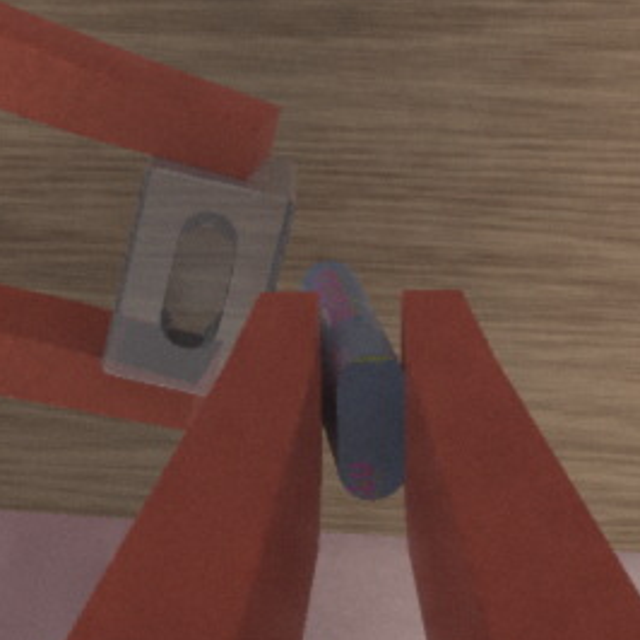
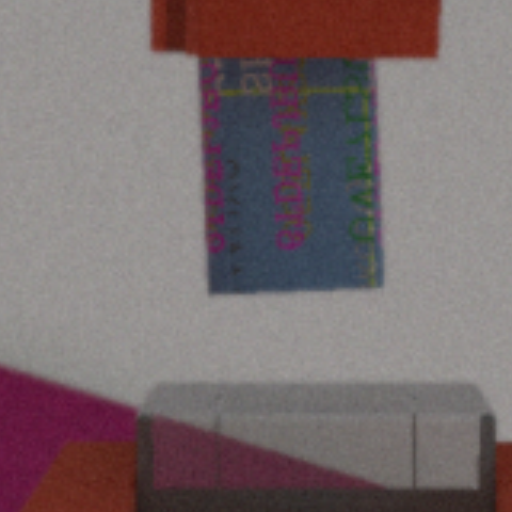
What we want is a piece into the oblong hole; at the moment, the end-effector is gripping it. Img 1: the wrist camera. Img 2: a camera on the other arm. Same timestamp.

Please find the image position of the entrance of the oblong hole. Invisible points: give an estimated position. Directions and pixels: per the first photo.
[197, 288]

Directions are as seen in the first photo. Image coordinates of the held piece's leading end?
[331, 323]

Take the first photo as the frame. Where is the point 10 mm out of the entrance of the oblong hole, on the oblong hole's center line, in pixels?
[192, 312]

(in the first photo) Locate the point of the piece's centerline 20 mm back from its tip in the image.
[352, 375]

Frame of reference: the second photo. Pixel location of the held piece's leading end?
[296, 291]

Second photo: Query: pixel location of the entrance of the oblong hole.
[316, 398]

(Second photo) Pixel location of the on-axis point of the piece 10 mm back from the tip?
[291, 174]

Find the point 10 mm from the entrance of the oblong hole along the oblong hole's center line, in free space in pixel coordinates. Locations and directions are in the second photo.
[316, 271]

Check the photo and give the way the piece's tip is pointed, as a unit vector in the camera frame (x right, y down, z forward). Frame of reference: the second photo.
[0.04, 1.00, 0.05]

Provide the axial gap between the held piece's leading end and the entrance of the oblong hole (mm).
6.9

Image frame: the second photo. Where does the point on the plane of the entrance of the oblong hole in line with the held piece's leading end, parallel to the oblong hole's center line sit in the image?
[296, 371]

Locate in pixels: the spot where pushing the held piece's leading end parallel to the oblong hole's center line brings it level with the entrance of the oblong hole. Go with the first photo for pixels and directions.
[330, 306]

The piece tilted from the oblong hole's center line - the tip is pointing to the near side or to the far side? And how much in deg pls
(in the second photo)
5° to the near side

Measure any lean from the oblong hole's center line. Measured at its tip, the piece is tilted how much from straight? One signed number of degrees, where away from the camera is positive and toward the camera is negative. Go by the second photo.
-5°

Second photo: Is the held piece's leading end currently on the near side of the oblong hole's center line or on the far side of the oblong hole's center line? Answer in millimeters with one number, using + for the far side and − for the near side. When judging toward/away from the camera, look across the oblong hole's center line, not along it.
16.5

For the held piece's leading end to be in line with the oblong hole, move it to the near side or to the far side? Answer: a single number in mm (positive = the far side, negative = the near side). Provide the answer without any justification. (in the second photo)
-16.5

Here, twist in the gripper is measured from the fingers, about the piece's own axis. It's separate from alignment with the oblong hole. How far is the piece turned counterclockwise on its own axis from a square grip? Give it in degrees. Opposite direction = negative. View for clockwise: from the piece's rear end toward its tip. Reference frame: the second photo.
0

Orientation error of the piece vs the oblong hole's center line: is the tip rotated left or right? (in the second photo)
right

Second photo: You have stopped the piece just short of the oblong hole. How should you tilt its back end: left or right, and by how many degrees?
Right, 2°

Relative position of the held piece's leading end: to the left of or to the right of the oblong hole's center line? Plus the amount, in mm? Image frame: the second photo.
1.6 mm left

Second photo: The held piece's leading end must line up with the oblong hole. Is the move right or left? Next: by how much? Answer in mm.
1.6 mm right

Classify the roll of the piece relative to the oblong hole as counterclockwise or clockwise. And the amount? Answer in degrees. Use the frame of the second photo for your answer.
15° counterclockwise
